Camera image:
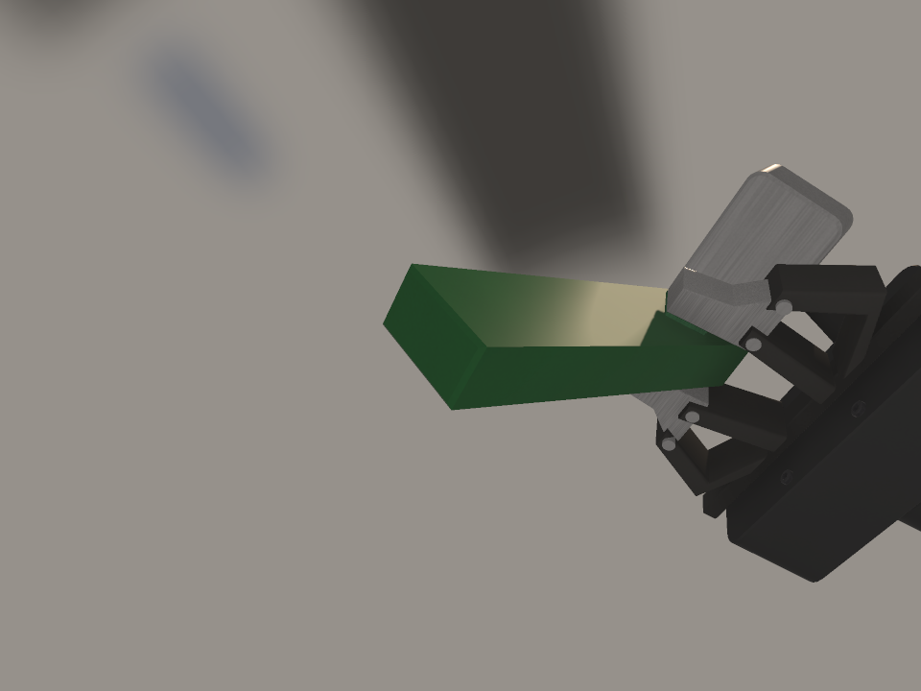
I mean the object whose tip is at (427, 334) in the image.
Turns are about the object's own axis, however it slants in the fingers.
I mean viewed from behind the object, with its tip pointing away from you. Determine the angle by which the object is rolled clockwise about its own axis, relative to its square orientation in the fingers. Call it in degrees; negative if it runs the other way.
5.2
